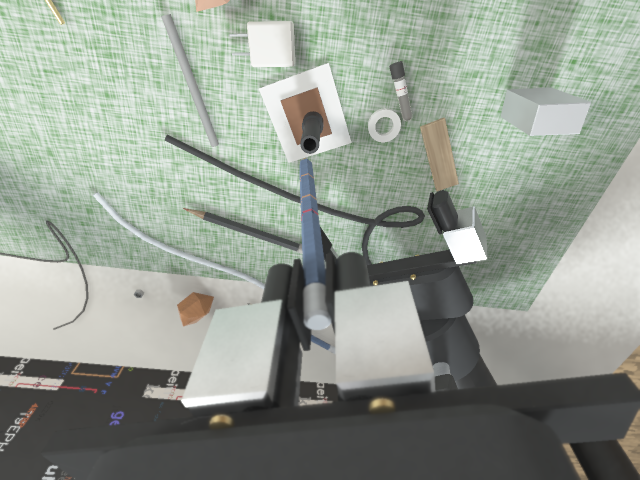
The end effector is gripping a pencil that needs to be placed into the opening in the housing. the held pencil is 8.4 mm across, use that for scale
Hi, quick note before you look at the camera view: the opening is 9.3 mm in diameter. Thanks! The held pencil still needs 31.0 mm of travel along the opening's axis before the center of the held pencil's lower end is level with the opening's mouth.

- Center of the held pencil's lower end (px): (305, 158)
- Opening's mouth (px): (309, 144)
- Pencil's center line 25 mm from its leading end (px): (306, 172)
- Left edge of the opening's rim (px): (303, 143)
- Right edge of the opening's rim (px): (316, 145)
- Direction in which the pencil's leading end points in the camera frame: [-0.06, -0.54, 0.84]
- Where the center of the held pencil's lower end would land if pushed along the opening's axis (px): (307, 142)
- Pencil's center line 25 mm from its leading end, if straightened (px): (302, 173)

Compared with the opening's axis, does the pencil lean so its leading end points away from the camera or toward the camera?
Away

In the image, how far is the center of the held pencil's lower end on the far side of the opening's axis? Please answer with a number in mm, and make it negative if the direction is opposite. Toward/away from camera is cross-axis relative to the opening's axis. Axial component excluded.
-1

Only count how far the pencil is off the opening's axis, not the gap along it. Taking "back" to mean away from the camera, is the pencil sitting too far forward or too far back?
too far forward

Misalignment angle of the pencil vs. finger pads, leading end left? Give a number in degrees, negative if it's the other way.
+5

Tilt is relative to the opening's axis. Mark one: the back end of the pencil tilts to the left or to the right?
right
